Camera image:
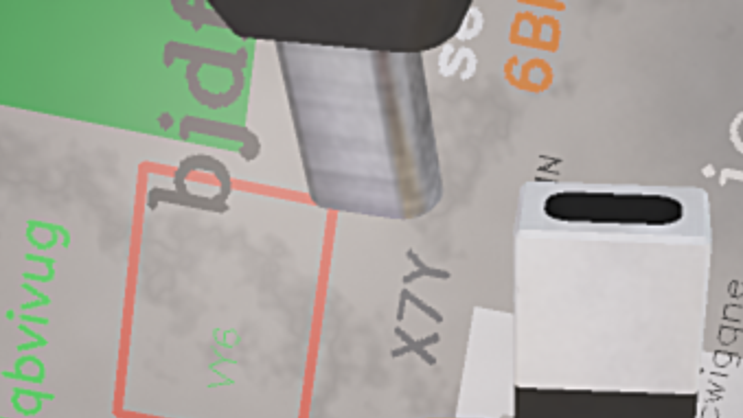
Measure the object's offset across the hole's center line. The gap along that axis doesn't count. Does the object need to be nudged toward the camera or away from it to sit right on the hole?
Away from it
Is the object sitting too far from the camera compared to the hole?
No
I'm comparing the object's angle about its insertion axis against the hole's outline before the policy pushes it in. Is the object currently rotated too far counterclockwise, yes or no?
No.
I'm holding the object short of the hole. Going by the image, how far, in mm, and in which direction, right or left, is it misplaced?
15.6 mm, left
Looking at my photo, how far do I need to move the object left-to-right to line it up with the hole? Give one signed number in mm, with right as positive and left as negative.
+15.6 mm
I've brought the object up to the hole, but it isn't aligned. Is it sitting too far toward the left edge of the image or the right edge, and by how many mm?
The left edge, 15.6 mm
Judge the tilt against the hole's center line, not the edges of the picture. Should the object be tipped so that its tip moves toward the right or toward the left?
Its tip should move toward the left.
